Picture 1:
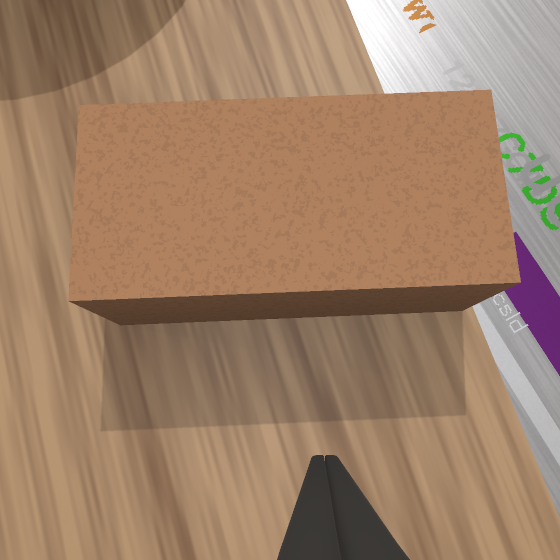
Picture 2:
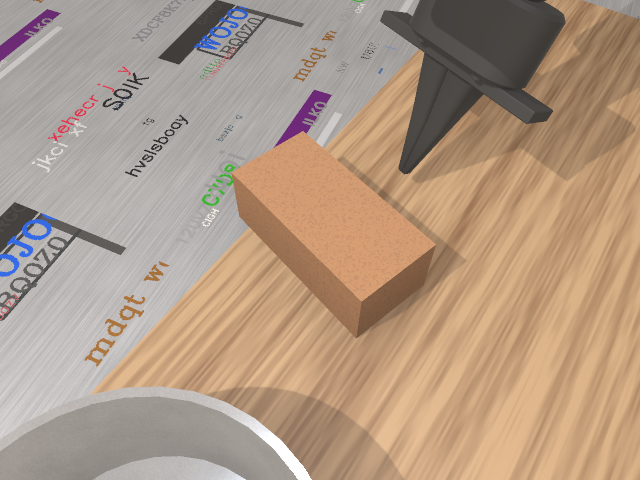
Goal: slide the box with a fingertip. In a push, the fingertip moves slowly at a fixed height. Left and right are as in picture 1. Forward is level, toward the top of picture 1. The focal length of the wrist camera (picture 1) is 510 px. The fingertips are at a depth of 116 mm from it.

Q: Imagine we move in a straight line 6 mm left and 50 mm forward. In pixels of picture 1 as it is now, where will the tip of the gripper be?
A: (296, 249)

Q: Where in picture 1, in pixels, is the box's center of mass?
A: (289, 218)

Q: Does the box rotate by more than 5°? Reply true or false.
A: false

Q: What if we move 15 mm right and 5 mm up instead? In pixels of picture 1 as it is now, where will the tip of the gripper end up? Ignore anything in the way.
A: (393, 464)
